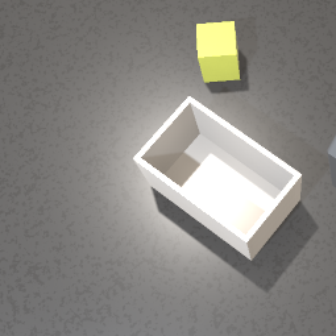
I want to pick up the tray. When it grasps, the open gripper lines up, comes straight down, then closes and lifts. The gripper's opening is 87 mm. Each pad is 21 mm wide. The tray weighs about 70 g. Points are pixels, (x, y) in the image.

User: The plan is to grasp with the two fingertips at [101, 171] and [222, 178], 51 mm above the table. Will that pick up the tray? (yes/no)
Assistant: no
